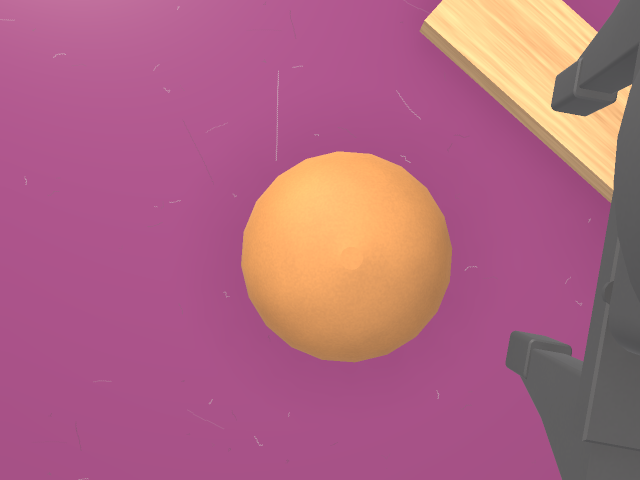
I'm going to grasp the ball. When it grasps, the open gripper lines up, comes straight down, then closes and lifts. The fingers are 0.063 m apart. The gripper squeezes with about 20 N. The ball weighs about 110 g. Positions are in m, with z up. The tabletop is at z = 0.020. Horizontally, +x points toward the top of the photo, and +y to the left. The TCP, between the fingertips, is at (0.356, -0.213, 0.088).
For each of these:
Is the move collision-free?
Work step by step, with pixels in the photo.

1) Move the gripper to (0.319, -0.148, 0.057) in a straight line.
Path of the gripper's tip: (549, 223) to (318, 339)
Height above the table: 0.068 m to 0.037 m
After 0.046 m, a finger hits the ball at (414, 188).
Answer: No
